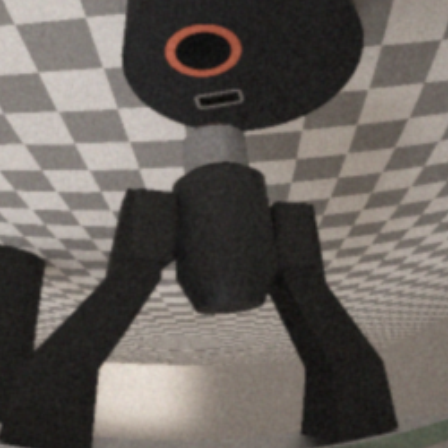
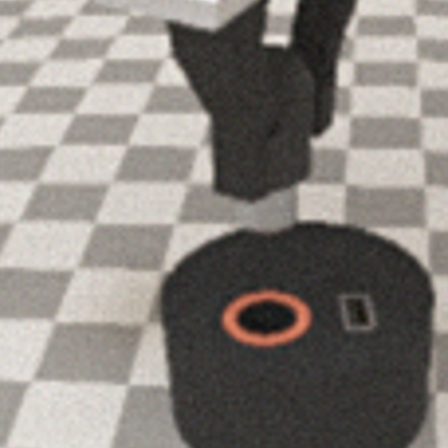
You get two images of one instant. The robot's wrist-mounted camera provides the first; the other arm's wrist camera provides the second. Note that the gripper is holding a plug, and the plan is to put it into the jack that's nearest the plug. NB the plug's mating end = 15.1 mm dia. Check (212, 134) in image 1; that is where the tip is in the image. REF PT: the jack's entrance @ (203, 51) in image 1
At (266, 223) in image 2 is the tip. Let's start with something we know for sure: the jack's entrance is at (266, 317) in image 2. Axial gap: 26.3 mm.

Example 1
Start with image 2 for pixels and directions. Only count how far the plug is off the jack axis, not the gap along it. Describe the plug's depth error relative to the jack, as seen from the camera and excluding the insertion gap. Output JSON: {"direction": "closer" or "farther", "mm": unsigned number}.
{"direction": "farther", "mm": 1.4}
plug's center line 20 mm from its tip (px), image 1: (221, 210)
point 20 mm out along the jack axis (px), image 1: (205, 111)
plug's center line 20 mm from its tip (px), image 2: (265, 145)
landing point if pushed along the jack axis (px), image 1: (208, 53)
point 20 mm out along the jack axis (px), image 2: (263, 249)
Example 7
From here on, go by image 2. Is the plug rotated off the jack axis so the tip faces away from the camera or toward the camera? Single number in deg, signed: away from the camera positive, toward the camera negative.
-3
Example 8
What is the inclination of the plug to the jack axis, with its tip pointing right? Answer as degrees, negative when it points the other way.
-1
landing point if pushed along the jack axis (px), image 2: (270, 314)
